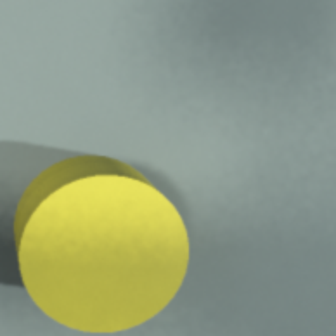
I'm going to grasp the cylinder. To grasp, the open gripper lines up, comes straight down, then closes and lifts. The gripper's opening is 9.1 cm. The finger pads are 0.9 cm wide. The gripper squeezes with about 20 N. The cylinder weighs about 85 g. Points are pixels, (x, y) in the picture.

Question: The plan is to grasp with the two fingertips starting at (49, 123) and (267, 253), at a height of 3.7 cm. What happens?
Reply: The fingers miss it, and close on air.
